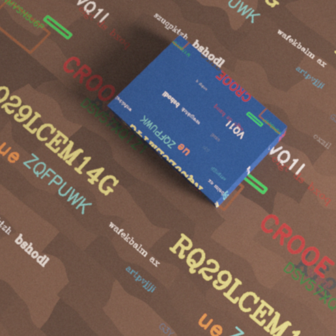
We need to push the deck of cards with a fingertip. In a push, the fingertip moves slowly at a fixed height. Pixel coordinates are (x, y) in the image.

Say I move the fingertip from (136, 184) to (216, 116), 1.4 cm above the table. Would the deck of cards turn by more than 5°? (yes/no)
yes
